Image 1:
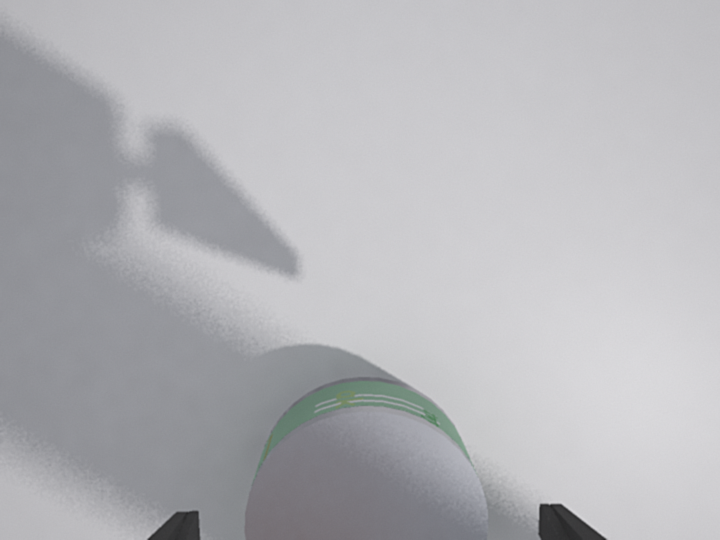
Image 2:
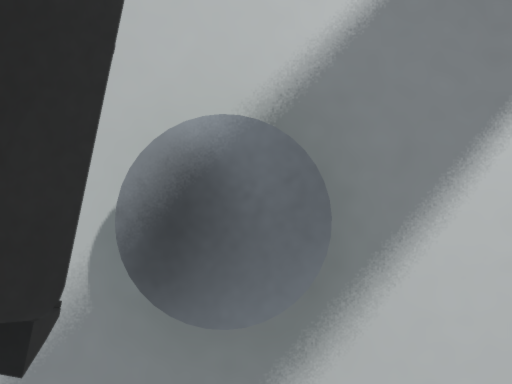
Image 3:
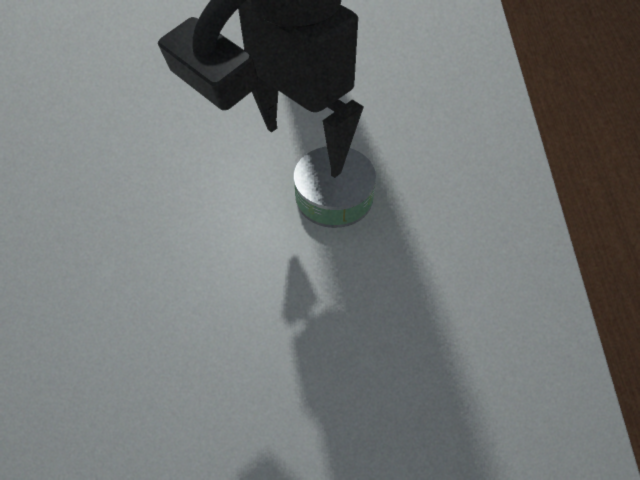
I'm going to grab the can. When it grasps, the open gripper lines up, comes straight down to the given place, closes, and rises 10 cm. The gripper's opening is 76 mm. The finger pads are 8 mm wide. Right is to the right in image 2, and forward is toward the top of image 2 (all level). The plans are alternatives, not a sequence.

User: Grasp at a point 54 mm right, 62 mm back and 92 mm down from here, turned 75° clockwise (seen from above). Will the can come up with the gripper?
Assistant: No

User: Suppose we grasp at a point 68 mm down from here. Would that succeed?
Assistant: No.

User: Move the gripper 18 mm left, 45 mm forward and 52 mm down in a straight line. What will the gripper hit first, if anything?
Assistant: Nothing

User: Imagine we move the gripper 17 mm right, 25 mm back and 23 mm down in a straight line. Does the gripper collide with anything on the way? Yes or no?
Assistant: No
